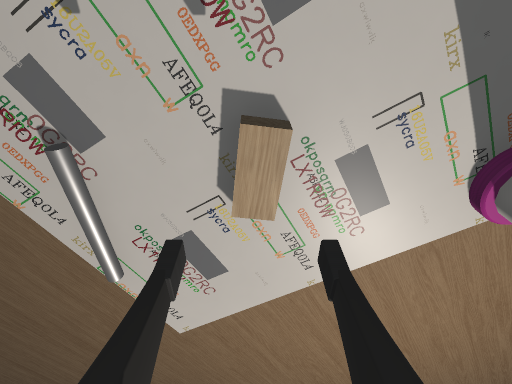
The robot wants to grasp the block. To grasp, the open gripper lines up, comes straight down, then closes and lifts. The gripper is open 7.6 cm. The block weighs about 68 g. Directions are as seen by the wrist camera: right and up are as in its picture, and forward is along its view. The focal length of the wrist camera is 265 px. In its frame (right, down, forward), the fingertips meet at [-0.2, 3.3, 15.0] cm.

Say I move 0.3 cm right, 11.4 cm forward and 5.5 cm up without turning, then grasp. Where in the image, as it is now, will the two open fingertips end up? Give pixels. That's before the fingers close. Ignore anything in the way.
[218, 170] and [294, 170]

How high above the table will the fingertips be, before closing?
0.6 cm

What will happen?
It's held firmly, and lifts cleanly.

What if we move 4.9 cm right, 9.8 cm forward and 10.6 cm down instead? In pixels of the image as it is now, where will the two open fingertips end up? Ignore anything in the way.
[265, 340] and [346, 340]

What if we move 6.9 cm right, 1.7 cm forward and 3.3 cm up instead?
[301, 191] and [421, 191]

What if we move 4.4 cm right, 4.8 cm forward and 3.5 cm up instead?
[260, 189] and [361, 189]
